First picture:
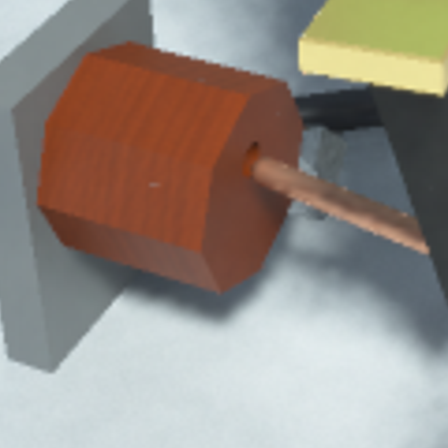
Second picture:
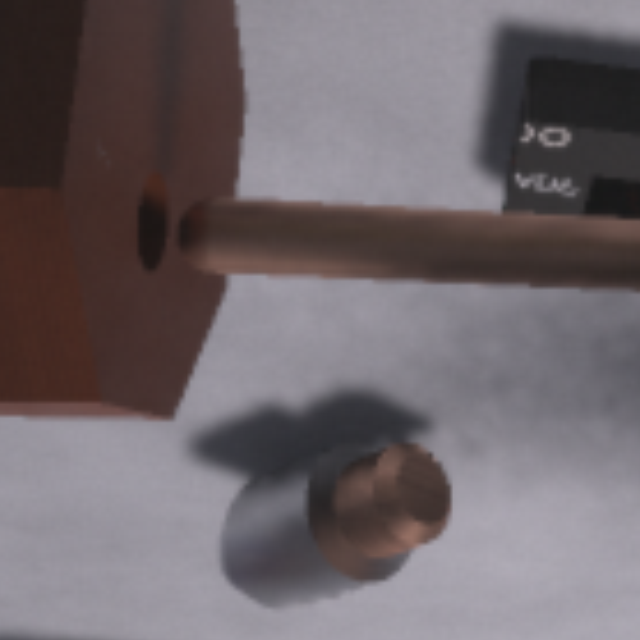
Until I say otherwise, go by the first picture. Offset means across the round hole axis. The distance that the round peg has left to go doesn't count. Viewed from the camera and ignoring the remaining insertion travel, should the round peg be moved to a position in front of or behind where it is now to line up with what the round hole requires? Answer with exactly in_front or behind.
behind
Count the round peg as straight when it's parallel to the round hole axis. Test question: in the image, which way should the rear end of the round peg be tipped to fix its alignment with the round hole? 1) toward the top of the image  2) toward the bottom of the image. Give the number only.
1
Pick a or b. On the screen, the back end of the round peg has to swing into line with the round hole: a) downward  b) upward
b
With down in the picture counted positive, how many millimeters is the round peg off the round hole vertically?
1 mm
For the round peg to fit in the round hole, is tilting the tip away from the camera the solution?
No
